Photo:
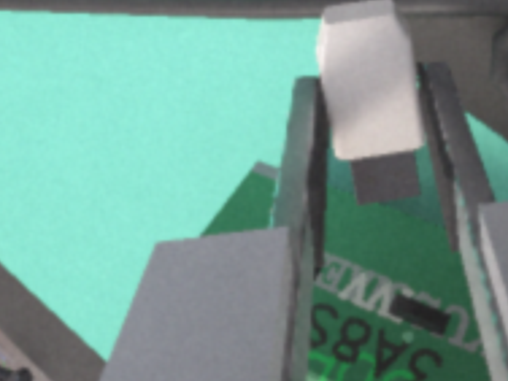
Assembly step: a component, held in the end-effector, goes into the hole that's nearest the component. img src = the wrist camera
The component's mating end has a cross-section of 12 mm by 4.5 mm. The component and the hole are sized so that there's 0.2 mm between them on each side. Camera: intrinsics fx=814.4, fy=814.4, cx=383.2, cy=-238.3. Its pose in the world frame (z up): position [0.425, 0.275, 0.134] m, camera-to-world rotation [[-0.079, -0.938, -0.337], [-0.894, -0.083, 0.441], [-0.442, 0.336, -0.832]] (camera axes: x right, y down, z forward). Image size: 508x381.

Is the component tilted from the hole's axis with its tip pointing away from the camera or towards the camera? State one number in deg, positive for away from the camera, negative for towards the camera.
-2

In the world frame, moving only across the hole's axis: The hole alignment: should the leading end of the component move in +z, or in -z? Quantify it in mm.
2 mm -z

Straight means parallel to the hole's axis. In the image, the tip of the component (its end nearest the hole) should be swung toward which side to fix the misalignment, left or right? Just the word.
left

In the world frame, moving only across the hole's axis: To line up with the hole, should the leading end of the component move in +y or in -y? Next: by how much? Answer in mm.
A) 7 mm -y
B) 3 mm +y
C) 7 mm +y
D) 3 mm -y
D

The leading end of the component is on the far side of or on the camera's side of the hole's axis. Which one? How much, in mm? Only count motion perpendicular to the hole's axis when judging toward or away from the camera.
0 mm

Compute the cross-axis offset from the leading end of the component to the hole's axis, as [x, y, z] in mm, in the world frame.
[0.0, -3.0, -2.2]

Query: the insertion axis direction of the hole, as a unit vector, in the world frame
[-1.00, 0.00, 0.00]

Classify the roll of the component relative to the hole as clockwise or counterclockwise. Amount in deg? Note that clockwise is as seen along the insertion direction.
31° counterclockwise

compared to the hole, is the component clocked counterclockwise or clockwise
counterclockwise

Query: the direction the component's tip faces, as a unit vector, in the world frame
[-1.00, -0.06, 0.00]

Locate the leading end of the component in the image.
(388, 191)

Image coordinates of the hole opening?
(419, 313)

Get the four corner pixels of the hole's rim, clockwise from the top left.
(396, 291), (452, 314), (443, 337), (386, 313)

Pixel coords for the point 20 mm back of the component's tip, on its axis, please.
(374, 105)

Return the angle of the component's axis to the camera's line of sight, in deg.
45

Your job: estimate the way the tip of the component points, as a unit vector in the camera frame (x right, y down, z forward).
[0.13, 0.94, 0.31]

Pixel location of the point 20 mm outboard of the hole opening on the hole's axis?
(412, 240)

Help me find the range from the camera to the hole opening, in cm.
19.9 cm

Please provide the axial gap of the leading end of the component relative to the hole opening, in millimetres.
33

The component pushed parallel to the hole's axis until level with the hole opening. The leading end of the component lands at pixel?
(401, 317)

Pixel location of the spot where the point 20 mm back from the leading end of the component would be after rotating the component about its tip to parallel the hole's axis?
(379, 106)
